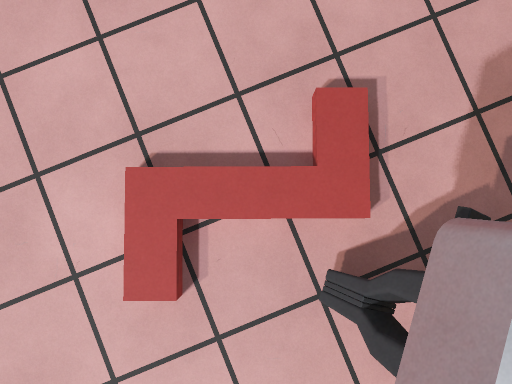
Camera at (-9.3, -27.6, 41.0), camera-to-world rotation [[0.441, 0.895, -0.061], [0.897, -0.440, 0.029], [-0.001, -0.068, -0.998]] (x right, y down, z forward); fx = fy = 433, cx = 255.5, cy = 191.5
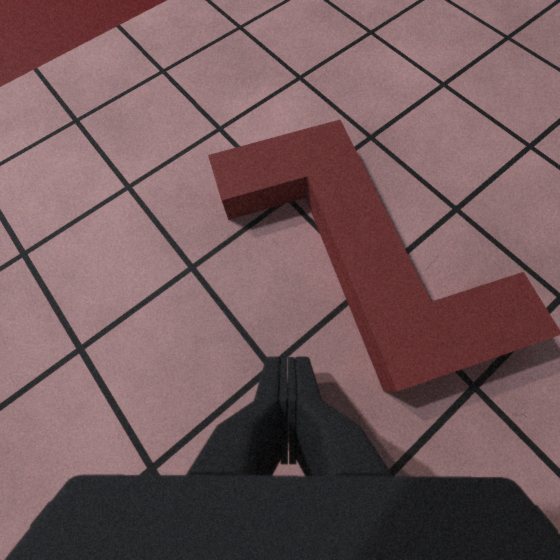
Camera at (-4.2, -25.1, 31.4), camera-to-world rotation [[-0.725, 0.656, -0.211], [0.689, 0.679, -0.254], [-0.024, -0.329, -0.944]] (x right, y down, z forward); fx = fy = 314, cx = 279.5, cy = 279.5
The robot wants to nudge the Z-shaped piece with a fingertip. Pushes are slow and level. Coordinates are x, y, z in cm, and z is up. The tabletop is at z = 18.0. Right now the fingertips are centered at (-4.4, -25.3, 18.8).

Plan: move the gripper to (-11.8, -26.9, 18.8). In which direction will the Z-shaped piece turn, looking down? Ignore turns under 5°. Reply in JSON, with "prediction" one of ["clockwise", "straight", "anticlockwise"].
{"prediction": "anticlockwise"}

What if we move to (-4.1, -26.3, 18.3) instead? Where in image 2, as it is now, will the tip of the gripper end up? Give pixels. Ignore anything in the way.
(266, 369)

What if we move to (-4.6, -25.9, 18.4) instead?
(280, 367)
